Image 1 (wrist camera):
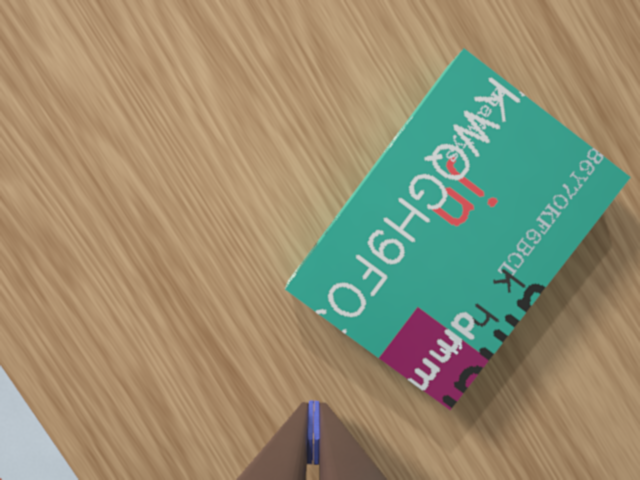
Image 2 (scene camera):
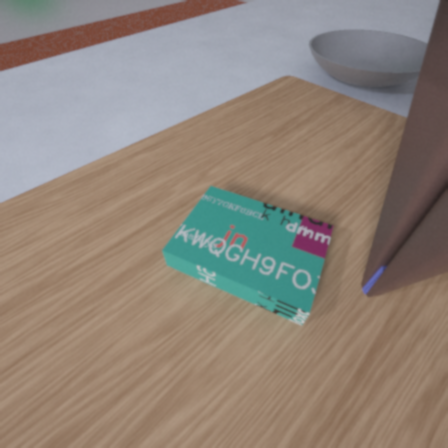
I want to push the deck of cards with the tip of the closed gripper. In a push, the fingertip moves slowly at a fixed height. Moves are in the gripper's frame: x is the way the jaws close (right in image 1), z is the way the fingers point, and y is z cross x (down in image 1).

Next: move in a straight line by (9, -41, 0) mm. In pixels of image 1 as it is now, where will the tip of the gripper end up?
(345, 282)

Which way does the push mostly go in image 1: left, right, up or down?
up

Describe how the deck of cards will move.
It slides, and turns clockwise by about 10° (seen from above).
